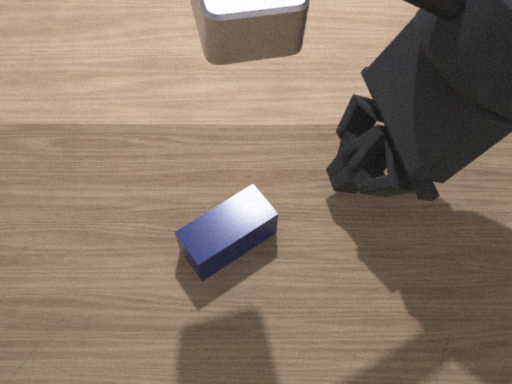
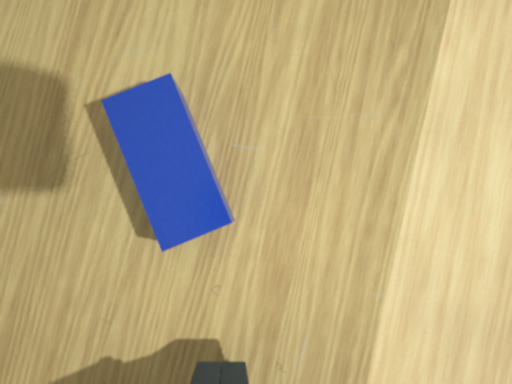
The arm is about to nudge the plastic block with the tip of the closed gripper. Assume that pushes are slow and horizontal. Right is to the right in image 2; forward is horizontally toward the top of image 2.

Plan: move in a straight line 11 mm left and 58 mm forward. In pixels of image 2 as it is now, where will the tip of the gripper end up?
(191, 216)

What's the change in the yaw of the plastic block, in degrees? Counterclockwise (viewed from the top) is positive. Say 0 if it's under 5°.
0

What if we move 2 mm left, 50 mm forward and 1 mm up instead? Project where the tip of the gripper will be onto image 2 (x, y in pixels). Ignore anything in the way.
(217, 240)

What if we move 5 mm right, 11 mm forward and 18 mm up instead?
(232, 367)
